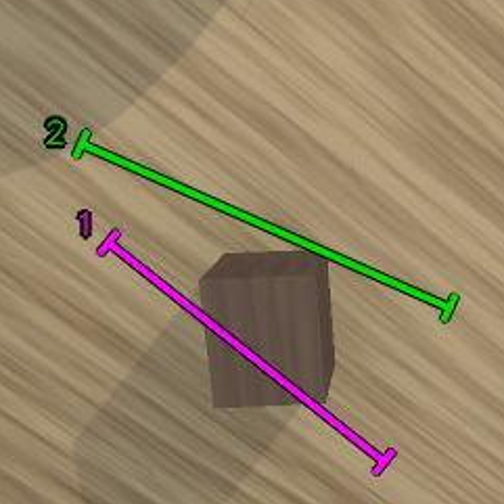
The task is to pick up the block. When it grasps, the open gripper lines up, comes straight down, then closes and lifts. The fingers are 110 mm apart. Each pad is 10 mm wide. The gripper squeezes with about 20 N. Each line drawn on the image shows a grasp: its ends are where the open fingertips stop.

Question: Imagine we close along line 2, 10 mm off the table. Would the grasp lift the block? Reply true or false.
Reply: false
